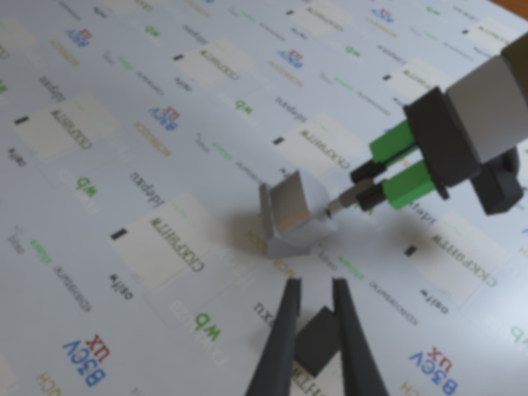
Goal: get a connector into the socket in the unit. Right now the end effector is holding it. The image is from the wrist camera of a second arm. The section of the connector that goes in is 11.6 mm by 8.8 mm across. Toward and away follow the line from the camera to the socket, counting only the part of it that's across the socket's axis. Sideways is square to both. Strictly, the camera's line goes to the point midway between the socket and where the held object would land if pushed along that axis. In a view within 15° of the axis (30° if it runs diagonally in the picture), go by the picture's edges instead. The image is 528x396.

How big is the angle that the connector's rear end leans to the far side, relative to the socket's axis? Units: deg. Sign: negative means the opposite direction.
-3
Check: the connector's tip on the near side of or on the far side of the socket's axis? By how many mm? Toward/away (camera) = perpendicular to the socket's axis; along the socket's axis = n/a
Hard to tell from this view: somewhere between 8.0 mm to the far side and 25.0 mm to the far side. I'd look again from closer, or from another side.
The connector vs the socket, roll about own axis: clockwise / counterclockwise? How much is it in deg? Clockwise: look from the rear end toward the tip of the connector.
Can't tell exactly from this view: probably between 37° clockwise and 21° counterclockwise. A closer look or another angle would help.
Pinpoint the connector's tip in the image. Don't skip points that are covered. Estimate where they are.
(330, 208)
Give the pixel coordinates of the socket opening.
(328, 213)
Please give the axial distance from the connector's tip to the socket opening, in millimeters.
0.4 mm
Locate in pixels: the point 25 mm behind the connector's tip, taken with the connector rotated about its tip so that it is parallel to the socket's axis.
(351, 196)
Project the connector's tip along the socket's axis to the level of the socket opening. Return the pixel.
(330, 209)
